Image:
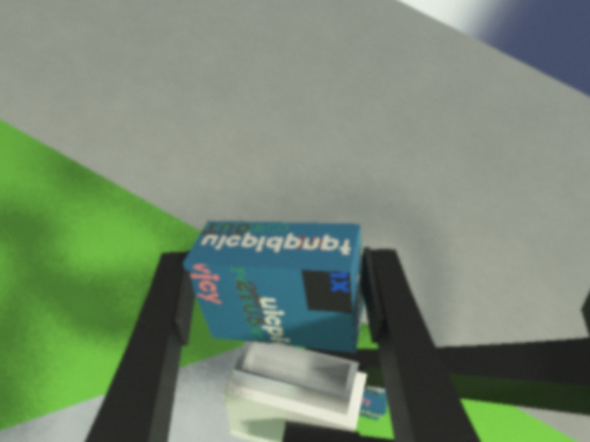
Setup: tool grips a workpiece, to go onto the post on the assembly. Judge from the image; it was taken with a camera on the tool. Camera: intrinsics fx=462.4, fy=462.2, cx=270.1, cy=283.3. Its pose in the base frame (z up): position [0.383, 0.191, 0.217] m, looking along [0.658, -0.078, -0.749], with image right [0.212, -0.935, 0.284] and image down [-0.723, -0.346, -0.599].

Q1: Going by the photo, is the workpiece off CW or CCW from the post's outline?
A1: It's off 3° CCW.
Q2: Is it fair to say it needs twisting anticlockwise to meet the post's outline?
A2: No
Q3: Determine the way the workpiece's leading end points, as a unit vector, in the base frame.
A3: [-0.04, -0.46, -0.89]
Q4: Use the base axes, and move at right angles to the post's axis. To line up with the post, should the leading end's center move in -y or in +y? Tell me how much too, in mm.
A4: -y, 3.0 mm
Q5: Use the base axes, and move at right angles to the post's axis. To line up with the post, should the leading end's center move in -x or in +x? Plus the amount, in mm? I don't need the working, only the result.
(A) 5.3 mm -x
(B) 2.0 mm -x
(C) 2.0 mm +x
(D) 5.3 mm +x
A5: B
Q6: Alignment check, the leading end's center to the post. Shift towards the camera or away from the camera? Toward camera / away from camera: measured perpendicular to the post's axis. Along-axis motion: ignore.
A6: towards
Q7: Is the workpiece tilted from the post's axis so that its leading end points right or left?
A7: right
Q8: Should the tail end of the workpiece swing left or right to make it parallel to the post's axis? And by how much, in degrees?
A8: right, 9°
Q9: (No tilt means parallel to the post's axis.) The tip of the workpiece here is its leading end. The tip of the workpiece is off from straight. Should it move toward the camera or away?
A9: away
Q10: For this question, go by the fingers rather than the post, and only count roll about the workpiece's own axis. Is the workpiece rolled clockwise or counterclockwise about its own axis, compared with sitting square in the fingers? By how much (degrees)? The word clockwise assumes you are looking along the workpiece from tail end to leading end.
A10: clockwise, 15°
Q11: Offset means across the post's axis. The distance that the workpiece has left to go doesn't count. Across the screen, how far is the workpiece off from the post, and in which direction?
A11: 2.8 mm to the left
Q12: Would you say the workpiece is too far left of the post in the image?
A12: Yes
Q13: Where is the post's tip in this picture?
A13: (296, 366)
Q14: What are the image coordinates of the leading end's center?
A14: (288, 321)
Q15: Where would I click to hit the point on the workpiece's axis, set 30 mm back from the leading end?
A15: (271, 245)
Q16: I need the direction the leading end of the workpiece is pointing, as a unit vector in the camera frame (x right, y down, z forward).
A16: [0.17, 0.72, 0.67]
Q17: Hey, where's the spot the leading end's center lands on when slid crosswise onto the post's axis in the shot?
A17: (297, 328)
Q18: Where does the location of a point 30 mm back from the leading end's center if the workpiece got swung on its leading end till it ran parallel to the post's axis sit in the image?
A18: (289, 249)
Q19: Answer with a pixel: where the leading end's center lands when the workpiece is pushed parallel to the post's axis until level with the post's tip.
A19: (287, 359)
